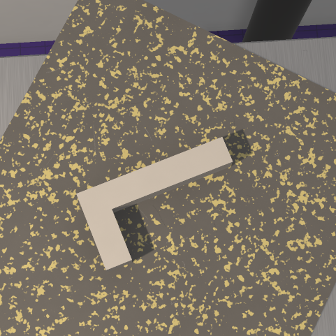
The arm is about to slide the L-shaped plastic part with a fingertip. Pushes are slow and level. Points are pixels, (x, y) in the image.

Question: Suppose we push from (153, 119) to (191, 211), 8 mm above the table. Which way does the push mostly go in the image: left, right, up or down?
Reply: down

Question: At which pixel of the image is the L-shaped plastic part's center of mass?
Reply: (143, 195)

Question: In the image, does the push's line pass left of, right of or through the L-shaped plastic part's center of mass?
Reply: Right of it

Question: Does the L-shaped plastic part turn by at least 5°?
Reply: Yes.
